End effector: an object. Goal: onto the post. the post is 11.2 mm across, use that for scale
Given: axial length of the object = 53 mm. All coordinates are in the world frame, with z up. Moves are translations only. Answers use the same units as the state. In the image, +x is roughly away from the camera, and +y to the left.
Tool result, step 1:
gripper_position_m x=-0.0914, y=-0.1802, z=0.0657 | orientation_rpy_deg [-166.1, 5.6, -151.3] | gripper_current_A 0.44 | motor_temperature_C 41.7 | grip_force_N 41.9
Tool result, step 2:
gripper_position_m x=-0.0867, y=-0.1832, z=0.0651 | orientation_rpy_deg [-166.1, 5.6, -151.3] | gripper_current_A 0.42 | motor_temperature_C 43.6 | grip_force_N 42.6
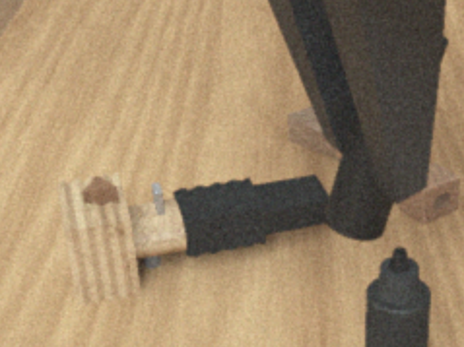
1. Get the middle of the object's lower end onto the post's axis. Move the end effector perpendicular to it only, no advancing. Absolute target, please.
x=-0.0947, y=-0.1943, z=0.0651

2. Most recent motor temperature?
43.6 C
